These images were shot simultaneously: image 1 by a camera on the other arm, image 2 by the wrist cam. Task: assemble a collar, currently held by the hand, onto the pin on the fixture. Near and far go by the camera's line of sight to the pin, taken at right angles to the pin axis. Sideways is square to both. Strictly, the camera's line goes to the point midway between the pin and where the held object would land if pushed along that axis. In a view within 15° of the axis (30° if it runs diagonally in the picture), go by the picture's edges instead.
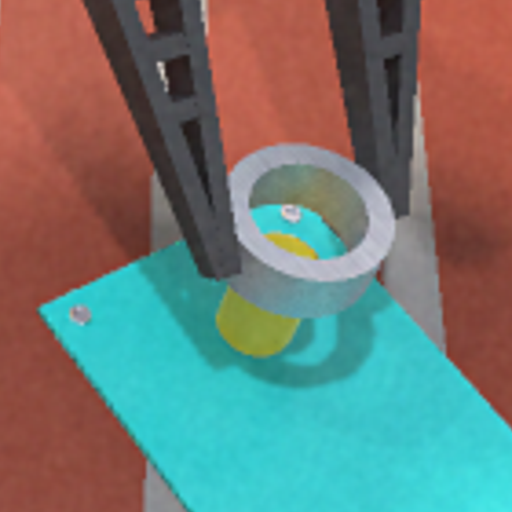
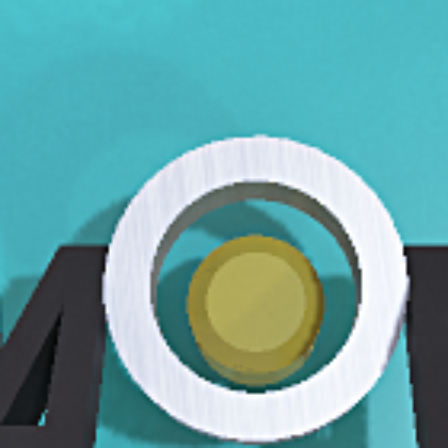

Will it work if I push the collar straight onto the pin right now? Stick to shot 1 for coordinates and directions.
Yes. It's lined up and straight, so push it straight on.
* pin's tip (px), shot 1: [285, 258]
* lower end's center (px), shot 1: [289, 250]
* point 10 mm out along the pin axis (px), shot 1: [302, 223]
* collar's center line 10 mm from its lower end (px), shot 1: [306, 214]
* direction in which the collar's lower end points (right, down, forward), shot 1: [-0.05, 0.56, 0.83]
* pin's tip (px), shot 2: [256, 301]
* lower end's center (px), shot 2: [256, 299]
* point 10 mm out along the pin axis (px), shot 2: [256, 289]
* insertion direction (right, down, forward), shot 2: [0.00, 0.24, 0.97]
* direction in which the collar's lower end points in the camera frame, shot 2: [0.00, 0.24, 0.97]
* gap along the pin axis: 2 mm
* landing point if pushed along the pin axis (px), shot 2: [256, 301]
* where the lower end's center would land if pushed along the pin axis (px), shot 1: [285, 258]
